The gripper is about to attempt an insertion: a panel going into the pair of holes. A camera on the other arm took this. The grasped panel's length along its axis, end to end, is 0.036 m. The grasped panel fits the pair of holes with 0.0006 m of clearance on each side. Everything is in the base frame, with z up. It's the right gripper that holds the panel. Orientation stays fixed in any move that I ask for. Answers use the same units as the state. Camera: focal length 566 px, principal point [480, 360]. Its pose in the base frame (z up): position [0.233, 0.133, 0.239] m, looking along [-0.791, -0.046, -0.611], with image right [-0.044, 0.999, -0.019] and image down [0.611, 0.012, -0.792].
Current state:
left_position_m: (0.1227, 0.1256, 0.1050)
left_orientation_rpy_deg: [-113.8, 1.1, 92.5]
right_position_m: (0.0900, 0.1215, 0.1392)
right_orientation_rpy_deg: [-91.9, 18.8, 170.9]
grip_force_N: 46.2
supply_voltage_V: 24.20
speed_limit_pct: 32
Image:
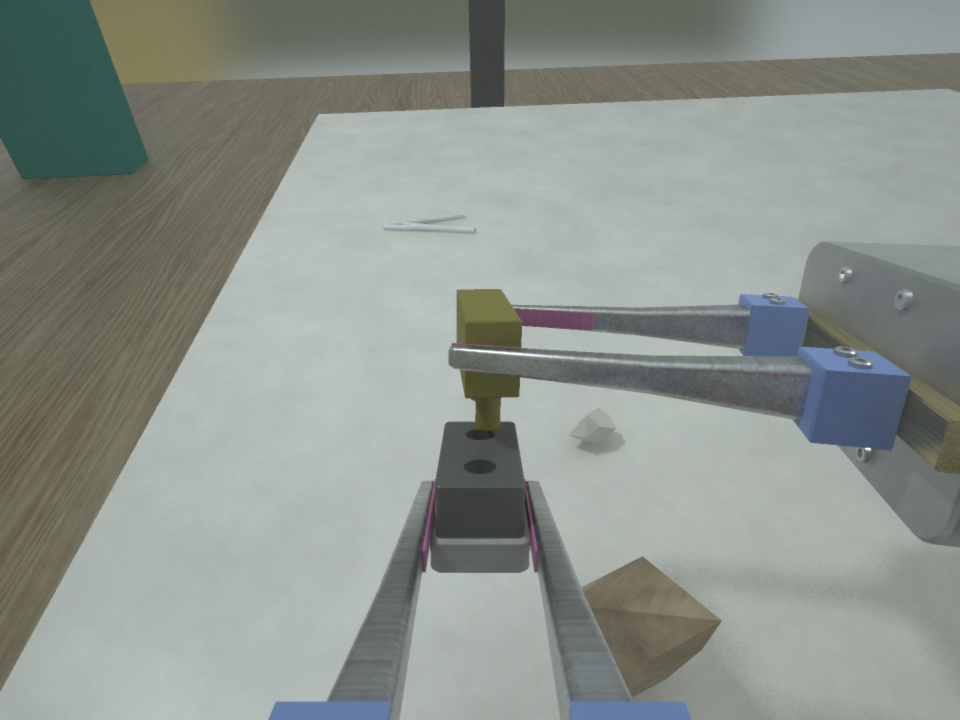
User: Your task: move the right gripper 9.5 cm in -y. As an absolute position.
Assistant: (0.0900, 0.0265, 0.1392)
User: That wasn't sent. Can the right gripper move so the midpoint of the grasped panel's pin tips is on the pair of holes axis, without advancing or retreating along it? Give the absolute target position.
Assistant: (0.1107, 0.1213, 0.1480)
